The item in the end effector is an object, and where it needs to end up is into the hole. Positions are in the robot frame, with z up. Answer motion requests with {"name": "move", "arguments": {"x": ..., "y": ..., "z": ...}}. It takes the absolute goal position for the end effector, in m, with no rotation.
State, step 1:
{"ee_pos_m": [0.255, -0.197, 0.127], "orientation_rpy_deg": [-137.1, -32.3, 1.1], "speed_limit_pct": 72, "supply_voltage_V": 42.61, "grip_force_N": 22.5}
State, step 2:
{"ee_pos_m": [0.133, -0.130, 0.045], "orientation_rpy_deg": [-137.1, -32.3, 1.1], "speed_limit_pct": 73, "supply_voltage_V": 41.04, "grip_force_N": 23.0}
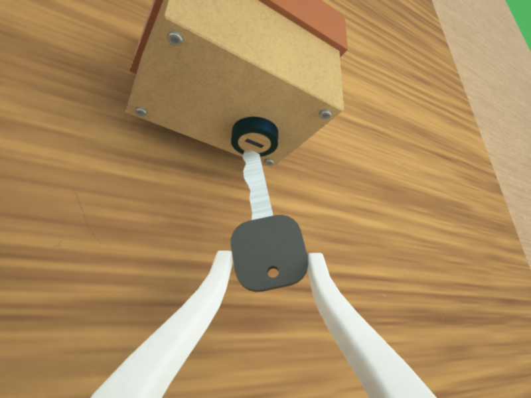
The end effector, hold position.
{"name": "move", "arguments": {"x": 0.133, "y": -0.130, "z": 0.045}}
